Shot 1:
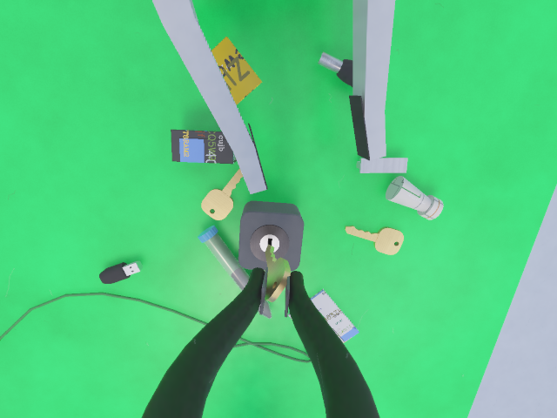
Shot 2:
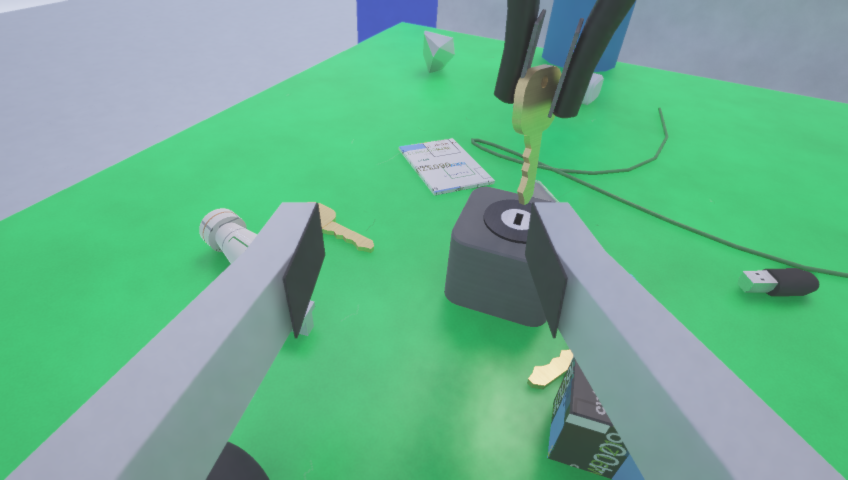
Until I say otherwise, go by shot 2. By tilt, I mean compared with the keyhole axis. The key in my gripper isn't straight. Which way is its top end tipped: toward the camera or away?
Away from the camera.

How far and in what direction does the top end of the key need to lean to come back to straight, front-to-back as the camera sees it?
6° toward the camera

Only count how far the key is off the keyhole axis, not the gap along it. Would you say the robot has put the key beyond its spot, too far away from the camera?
No

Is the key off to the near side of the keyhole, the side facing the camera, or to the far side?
near

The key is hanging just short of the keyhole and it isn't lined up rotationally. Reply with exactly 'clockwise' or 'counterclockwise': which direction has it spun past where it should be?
clockwise

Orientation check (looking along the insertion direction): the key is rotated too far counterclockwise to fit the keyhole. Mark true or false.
False

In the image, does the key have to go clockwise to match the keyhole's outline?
No.

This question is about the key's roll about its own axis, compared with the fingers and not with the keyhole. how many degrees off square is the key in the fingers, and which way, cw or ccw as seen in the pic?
28° cw

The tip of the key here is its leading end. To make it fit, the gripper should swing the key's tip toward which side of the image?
Left

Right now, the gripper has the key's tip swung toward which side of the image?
Right
